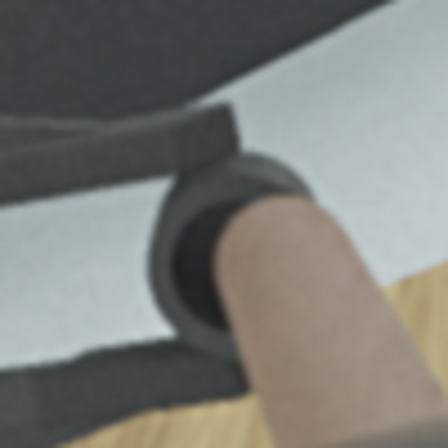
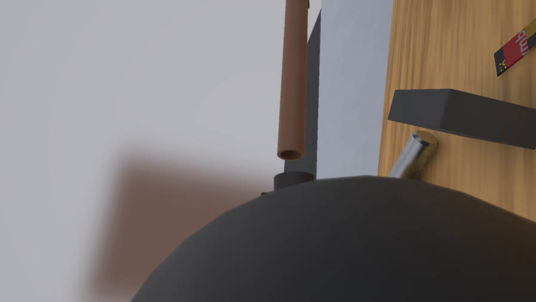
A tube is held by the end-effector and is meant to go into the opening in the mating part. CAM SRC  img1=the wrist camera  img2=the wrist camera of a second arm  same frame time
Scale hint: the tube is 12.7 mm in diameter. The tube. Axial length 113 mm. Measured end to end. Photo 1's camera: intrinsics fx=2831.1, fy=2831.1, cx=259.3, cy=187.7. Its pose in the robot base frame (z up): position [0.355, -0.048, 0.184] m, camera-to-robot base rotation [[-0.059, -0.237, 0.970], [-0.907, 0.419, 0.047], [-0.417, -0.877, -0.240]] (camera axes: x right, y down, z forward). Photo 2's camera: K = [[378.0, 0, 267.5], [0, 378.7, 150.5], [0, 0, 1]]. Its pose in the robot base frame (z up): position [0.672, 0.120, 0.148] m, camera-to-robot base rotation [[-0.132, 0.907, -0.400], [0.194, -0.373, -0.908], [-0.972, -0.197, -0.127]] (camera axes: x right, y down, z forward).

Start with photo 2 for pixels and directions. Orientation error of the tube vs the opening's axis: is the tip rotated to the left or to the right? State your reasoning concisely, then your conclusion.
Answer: Tip at (290, 155)
50 mm back along its center line: (294, 67)
If it were straight, that would be at (288, 63)
The difference has a component of 5.6 px to the right
At about 1.96 px/mm, that's 5.6 / 1.96 = 2.9 mm
Its tail end leans asin(2.9 / 50) = 3° that way, so its tip points to the left
Answer: left
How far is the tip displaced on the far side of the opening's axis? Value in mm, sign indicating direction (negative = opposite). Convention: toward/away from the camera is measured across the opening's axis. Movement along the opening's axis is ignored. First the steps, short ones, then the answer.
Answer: Tip at (290, 155), opening at (294, 178)
Gap along the axis ≈ 12.5 mm
Pushed straight in, it lands at (291, 181)
Its miss has a component of 3.3 px further from the camera
Scale that way ≈ 0.71 px/mm
Offset = 3.3 / 0.71 = 4.6 mm
Answer: 4.6
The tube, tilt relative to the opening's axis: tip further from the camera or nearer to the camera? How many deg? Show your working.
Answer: Tip at (290, 155)
50 mm back along its center line: (294, 67)
If it were straight, that would be at (288, 63)
The difference has a component of 3.8 px further from the camera
At about 1.15 px/mm, that's 3.8 / 1.15 = 3.3 mm
Its tail end leans asin(3.3 / 50) = 4° that way, so its tip points nearer to the camera
Answer: 4° nearer
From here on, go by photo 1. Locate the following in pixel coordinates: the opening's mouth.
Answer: (237, 266)
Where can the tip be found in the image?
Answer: (285, 265)
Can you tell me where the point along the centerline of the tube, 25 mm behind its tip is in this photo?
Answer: (312, 322)
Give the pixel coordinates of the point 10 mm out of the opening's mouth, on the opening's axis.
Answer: (237, 282)
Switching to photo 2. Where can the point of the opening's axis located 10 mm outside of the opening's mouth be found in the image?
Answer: (293, 156)
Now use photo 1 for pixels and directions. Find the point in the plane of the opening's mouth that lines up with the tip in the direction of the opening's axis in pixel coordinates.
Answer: (284, 246)
